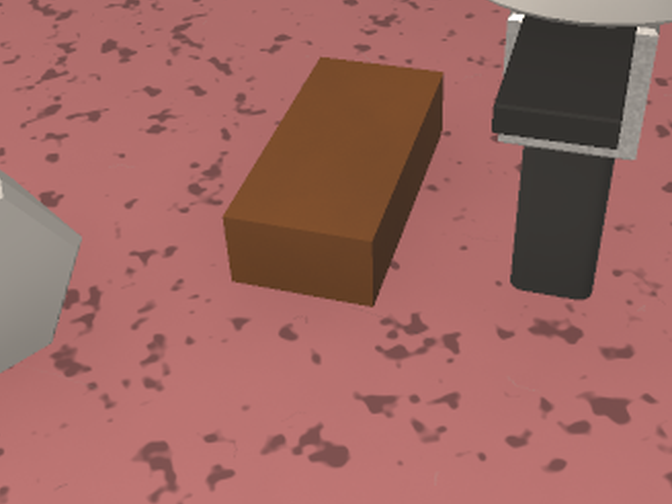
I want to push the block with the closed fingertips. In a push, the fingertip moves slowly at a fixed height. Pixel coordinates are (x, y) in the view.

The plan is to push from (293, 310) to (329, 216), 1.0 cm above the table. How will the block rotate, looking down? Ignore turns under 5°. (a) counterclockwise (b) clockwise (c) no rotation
c
